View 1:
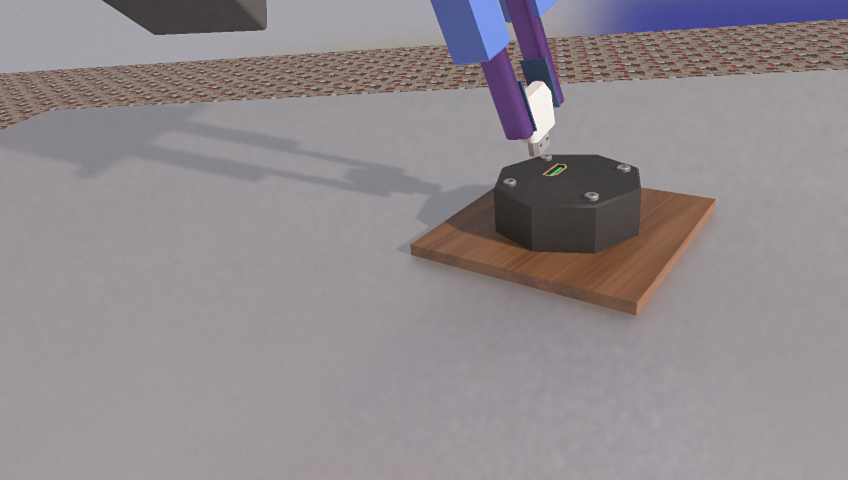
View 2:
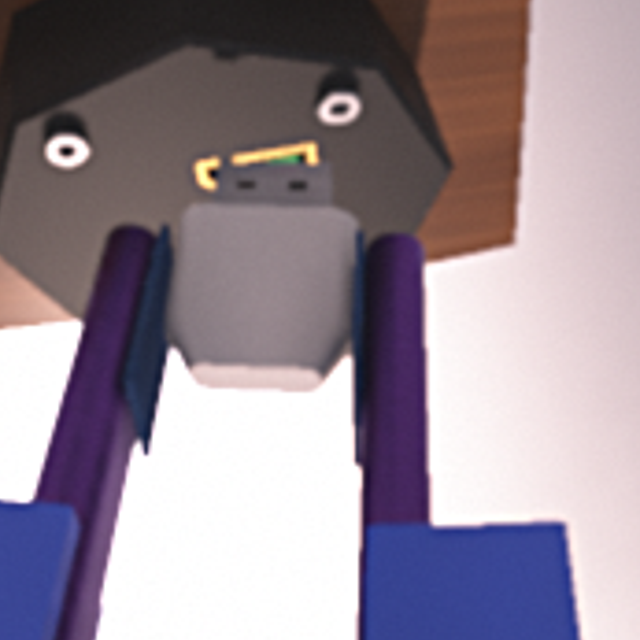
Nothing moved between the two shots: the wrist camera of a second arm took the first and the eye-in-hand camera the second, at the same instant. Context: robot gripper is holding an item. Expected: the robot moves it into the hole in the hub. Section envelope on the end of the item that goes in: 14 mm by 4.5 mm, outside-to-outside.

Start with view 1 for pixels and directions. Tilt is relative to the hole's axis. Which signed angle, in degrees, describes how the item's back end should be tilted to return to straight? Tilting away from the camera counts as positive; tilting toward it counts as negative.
+12°

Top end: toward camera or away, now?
toward

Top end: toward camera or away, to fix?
away

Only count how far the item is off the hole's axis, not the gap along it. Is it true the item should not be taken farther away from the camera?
Yes

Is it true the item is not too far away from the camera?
No

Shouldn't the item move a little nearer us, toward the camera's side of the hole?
Yes

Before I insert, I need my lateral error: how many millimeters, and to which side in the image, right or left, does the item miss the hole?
6.9 mm, left

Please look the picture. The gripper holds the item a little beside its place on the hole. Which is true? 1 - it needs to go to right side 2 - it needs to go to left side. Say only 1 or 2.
1

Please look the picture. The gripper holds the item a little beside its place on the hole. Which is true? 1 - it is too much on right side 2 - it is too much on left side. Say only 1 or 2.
2

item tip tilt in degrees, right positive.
7
